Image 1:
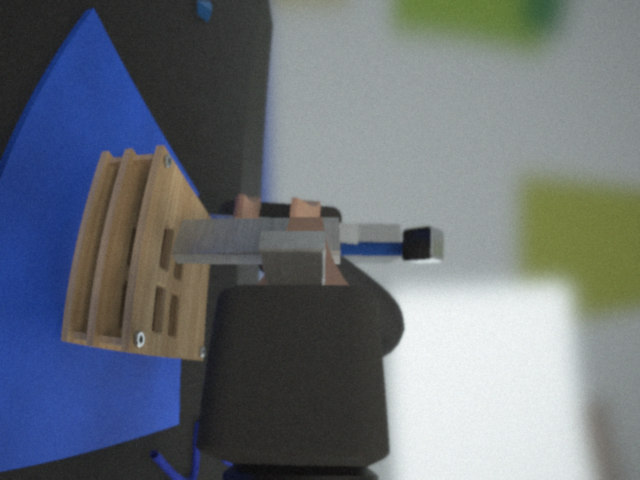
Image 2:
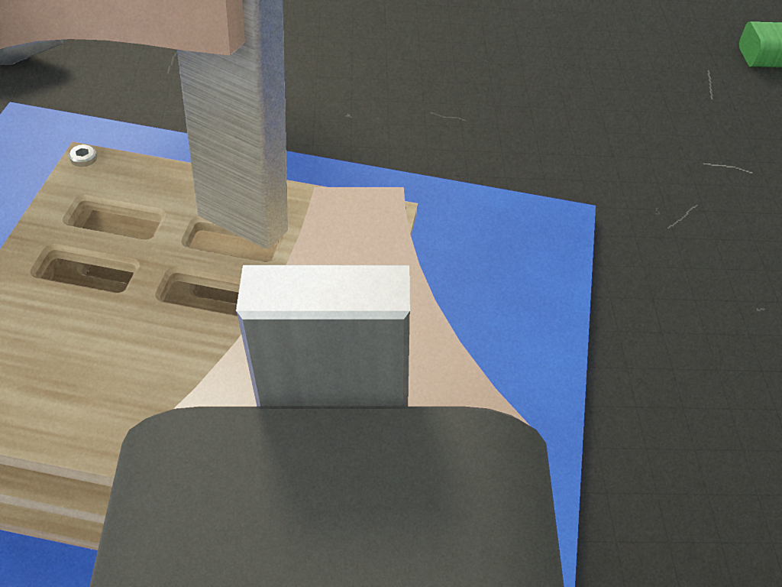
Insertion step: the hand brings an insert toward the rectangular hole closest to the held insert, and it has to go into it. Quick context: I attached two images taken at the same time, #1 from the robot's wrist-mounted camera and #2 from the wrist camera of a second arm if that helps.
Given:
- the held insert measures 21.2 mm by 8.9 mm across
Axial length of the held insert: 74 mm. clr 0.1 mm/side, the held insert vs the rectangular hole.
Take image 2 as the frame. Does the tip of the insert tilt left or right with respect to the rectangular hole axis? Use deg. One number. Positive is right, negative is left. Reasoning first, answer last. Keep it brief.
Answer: Tip at (242,221)
30 mm back along its center line: (234,118)
If it were straight, that would be at (234,119)
The difference has a component of 0.7 px right
At about 4.8 px/mm, that's 0.7 / 4.8 = 0.1 mm
Its back end leans asin(0.1 / 30) = 0° that way
=> 0
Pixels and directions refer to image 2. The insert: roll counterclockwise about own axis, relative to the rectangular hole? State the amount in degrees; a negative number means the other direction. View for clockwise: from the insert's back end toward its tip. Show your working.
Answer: Across its tip, its midline runs from (206,203) to (279,239)
Matched to the rectangular hole, that would run from (199,213) to (286,229)
So it's rolled about 20° clockwise
=> -20
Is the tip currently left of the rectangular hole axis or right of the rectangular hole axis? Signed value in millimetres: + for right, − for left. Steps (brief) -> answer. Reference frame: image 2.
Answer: Tip at (242,221), rectangular hole at (232,238)
Gap along the axis ≈ 6.7 mm
Pushed straight in, it lands at (244,240)
Its miss has a component of 11.2 px right
Scale that way ≈ 4.2 px/mm
Offset = 11.2 / 4.2 = 2.7 mm
=> 2.7
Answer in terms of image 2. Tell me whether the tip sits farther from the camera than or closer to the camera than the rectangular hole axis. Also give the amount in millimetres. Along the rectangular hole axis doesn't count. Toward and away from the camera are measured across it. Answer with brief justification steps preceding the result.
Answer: Image 2: tip at (242,221), rectangular hole at (232,238)
Image 1: tip at (180,241), rectangular hole at (166,246)
Let g be the gap along the axis, d the offset away from image 2's camera, and s the offset to the right in image 2
s ≈ 2.7 mm
In image 2 it looks 4.0 mm out along the axis: 0.7 g + 0.71 d - 0.01 s = 4.0
In image 1 it looks 6.4 mm out along the axis: 0.91 g - 0.42 d - 0.01 s = 6.4
Solving: g = 6.7 mm, d = -0.9 mm
=> 0.9 mm closer
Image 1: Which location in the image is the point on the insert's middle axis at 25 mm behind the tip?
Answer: (230,240)
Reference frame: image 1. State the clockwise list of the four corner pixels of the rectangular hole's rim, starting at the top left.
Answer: (166,222), (173,229), (167,271), (159,265)
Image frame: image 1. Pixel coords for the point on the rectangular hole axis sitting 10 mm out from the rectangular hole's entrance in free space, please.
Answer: (185,246)
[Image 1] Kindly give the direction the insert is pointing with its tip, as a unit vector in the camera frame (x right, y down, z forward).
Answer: [-1.00, 0.01, 0.01]
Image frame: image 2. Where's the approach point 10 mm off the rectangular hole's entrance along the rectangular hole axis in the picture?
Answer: (229,208)
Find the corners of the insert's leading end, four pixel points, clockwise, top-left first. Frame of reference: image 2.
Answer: (194,214), (218,193), (290,227), (268,250)
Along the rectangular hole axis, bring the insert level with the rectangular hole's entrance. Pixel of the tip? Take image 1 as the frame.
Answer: (167,241)
